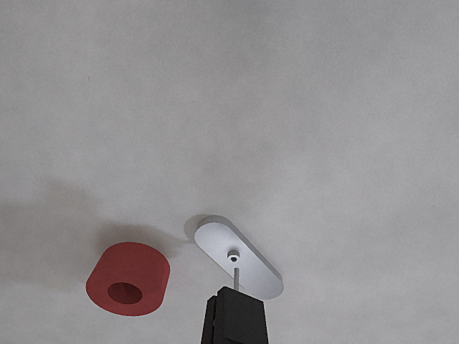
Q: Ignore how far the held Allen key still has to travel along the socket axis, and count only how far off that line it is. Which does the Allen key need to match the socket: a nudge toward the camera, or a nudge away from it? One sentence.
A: It needs a nudge away from the camera.
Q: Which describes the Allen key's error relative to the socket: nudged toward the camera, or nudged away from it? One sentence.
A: It's nudged toward the camera.
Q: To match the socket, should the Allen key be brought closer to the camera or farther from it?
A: Farther
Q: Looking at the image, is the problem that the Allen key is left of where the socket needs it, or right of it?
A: It's right of it.
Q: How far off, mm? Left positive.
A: -2 mm
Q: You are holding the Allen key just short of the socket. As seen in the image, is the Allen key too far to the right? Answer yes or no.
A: Yes
